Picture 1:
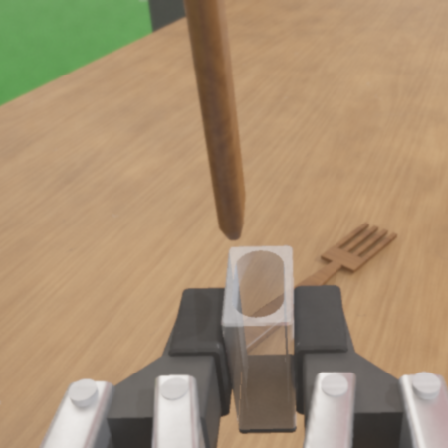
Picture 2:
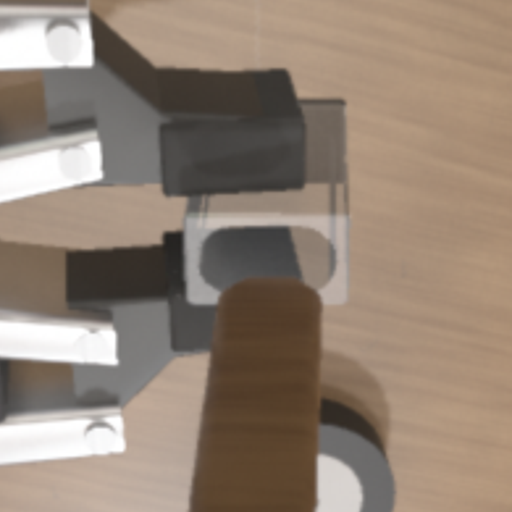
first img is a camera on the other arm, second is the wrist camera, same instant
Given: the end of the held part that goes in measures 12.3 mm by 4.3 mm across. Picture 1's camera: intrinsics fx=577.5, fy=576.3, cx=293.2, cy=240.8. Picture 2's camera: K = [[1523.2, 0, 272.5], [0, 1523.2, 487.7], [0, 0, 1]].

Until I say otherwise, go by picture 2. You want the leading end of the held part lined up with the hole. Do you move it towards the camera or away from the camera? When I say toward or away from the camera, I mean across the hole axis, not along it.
Away

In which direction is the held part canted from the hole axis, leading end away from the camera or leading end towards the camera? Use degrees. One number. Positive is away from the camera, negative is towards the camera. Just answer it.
0

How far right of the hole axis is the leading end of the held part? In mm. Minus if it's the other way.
0.8

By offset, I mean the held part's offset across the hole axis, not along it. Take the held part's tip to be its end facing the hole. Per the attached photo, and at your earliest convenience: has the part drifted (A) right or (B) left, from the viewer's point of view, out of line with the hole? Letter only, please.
A
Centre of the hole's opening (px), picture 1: [258, 282]
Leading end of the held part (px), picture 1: [234, 226]
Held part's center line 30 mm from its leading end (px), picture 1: [214, 70]
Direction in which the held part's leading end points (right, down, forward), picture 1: [0.03, 0.73, 0.68]
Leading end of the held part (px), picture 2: [271, 286]
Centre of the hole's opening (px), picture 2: [266, 261]
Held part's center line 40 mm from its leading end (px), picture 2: [254, 481]
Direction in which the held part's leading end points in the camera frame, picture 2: [0.04, -0.58, 0.81]
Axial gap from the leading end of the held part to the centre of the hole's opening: 13.3 mm
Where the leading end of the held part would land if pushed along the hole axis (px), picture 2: [274, 235]
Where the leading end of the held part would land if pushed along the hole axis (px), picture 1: [240, 278]
